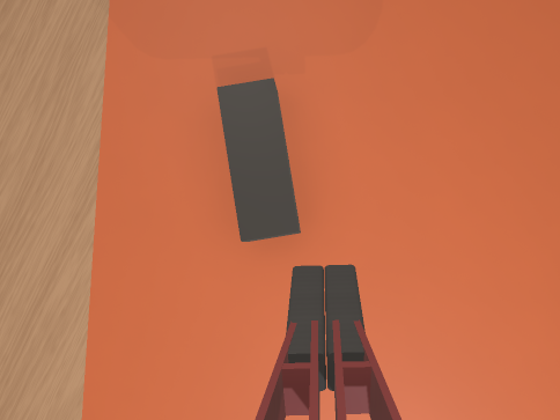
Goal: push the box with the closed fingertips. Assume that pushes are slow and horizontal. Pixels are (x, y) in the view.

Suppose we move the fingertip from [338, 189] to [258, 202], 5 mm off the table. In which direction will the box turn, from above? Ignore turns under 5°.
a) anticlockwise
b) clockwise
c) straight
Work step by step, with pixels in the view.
In the view, it goes mostly left.
The center of mass is at [260, 162].
The push's line passes below the center of mass.
Pushing left, below the center of mass, turns it clockwise.
Answer: b
